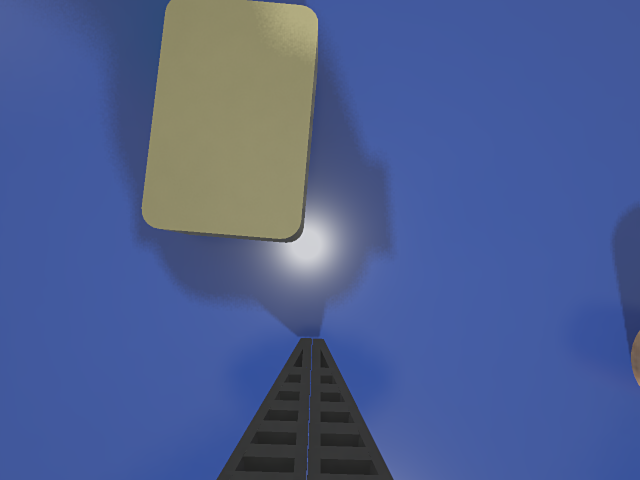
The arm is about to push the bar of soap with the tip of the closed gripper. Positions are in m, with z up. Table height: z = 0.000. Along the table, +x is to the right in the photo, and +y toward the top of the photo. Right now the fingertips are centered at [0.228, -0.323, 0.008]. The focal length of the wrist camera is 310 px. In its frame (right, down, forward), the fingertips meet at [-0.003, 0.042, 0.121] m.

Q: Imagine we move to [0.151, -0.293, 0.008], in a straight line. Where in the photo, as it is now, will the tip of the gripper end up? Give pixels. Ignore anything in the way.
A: [115, 269]

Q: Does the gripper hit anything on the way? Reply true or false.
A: false

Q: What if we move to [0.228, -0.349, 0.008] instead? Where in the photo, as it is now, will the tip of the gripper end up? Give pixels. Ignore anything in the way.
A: [311, 415]

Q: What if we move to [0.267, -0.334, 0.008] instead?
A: [412, 376]

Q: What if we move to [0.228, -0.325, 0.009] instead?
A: [311, 354]
